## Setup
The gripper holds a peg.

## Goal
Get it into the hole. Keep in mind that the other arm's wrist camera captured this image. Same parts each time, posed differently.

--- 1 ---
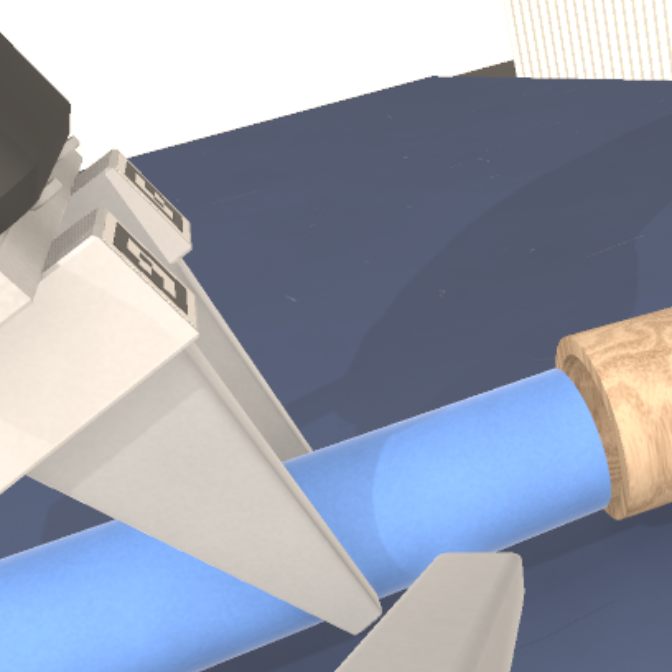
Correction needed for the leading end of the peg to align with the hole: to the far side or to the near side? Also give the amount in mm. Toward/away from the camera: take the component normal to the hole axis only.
2 mm to the far side
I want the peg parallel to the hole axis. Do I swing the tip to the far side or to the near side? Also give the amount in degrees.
1 degree to the near side

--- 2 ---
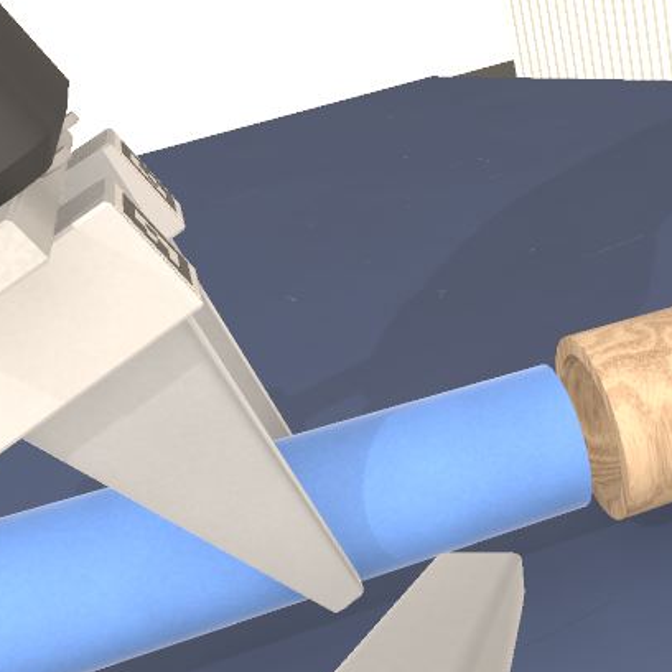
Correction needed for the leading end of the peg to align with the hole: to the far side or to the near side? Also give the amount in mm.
0 mm
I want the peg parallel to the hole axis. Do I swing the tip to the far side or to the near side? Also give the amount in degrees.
0 degrees

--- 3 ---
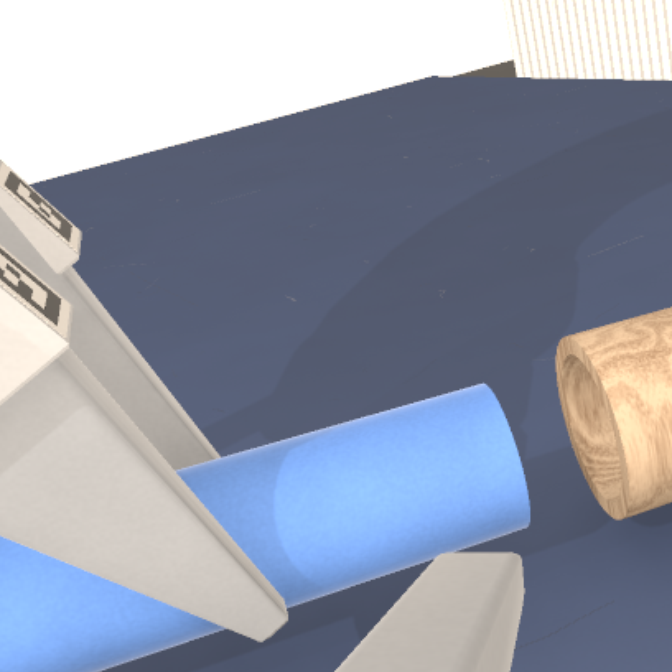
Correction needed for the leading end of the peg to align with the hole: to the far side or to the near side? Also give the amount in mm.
0 mm
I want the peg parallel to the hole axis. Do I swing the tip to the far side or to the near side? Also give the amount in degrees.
0 degrees
